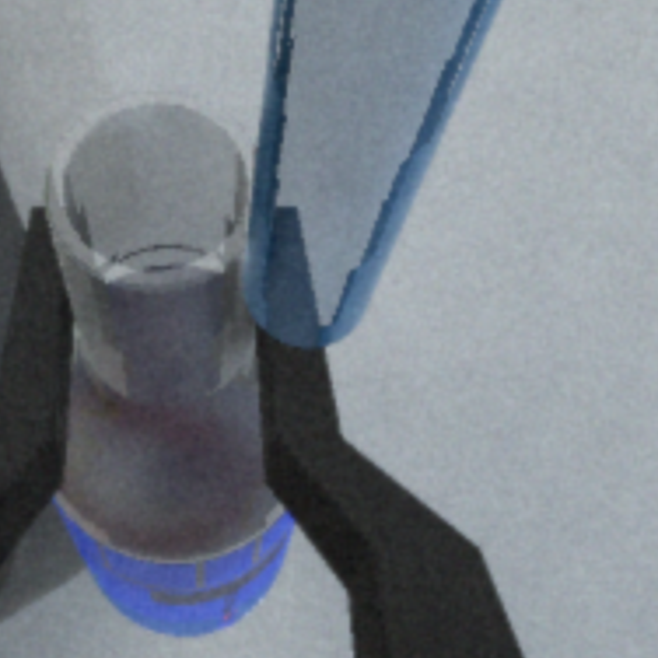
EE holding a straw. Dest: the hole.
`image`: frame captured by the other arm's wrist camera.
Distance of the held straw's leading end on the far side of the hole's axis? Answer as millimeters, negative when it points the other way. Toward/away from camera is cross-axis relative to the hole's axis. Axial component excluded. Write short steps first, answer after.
Tip at (305, 283), hole at (155, 182)
Gap along the axis ≈ 4.8 mm
Pushed straight in, it lands at (301, 307)
Its miss has a component of 118.8 px towards the camera
Scale that way ≈ 11.17 px/mm
Offset = 118.8 / 11.17 = 10.6 mm
Answer: -10.6
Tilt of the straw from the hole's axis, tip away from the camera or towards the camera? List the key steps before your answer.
If it were straight, the straw would be seen about 23° from end-on
It's seen about 19° from end-on
Its back end leans 23 - 19 = 4° towards the camera, so its tip points away from the camera
Answer: away
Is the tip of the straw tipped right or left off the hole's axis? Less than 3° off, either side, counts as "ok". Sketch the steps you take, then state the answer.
Tip at (305, 283)
30 mm back along its center line: (355, 95)
If it were straight, that would be at (346, 61)
The difference has a component of 7.8 px right
At about 19.01 px/mm, that's 7.8 / 19.01 = 0.4 mm
Its back end leans asin(0.4 / 30) = 1° that way, so its tip points left
Answer: ok
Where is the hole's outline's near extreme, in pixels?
(148, 270)
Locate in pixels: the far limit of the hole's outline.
(161, 103)
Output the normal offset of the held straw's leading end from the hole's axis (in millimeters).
16.4 mm
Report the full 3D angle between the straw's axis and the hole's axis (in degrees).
4°
